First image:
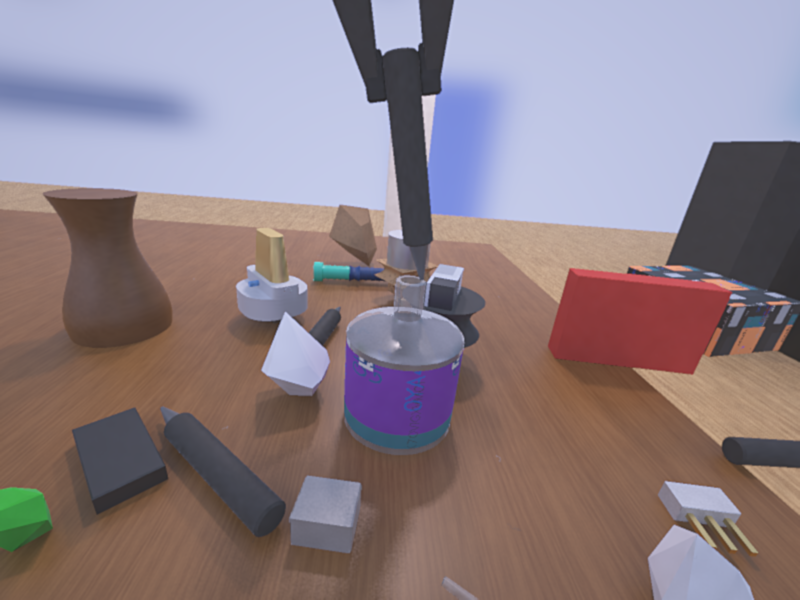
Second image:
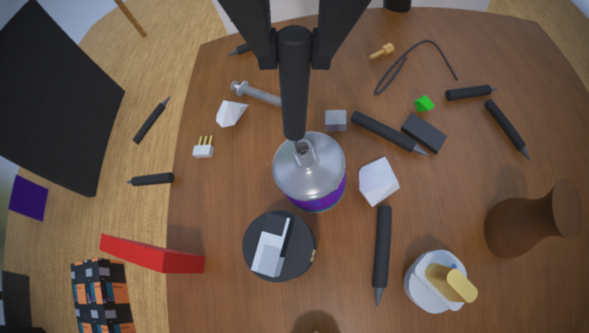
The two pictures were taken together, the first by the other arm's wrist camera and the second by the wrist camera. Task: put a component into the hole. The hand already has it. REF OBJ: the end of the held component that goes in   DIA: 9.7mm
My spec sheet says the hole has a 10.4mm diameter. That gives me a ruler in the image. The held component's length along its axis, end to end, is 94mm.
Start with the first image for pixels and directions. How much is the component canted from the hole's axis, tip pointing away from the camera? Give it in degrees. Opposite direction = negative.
1

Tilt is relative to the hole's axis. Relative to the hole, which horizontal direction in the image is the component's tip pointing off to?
Right

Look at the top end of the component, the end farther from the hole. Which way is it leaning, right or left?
Left

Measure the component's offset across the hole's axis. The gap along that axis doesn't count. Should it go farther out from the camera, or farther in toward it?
Farther out from the camera, 1 mm.

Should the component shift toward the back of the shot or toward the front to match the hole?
Toward the back

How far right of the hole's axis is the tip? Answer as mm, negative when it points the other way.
5
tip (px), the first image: (421, 279)
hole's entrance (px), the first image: (410, 280)
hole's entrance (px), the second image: (302, 147)
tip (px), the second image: (294, 145)
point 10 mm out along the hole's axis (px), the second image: (299, 141)
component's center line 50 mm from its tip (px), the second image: (294, 101)
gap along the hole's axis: 1 mm
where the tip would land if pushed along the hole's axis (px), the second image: (294, 146)
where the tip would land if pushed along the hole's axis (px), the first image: (421, 282)
